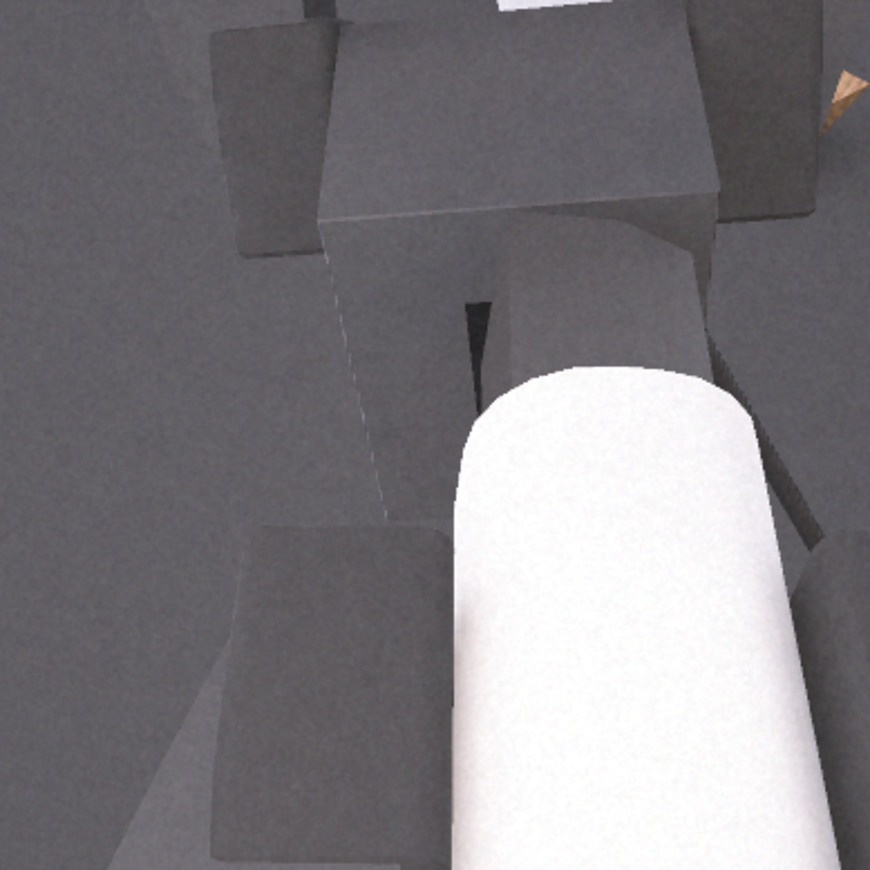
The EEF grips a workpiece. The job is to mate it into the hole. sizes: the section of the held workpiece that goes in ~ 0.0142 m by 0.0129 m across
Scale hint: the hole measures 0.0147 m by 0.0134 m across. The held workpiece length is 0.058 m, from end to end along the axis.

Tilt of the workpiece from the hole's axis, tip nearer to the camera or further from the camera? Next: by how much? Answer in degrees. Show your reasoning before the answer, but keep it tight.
Tip at (583, 299)
30 mm back along its center line: (614, 660)
If it were straight, that would be at (614, 660)
The difference has a component of 0.0 px further from the camera
At about 9.21 px/mm, that's 0.0 / 9.21 = 0.0 mm
Its tail end leans asin(0.0 / 30) = 0° that way
Answer: 0°
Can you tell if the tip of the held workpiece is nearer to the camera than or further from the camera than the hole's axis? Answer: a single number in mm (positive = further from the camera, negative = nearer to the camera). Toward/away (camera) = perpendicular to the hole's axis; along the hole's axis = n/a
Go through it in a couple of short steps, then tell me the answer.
Tip at (583, 299), hole at (557, 369)
Gap along the axis ≈ 2.4 mm
Pushed straight in, it lands at (581, 276)
Its miss has a component of 89.2 px nearer to the camera
Scale that way ≈ 9.96 px/mm
Offset = 89.2 / 9.96 = 9.0 mm
Answer: -9.0
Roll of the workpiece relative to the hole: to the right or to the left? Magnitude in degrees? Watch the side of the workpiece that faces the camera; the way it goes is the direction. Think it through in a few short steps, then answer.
Across its tip, its midline runs from (493, 291) to (672, 306)
Matched to the hole, that would run from (492, 305) to (675, 292)
So it's rolled about 11° to the right
Answer: 11° right
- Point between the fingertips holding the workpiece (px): (614, 621)
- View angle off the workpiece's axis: 41°
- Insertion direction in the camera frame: [0.01, -0.82, 0.58]
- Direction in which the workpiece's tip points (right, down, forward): [0.01, -0.82, 0.58]
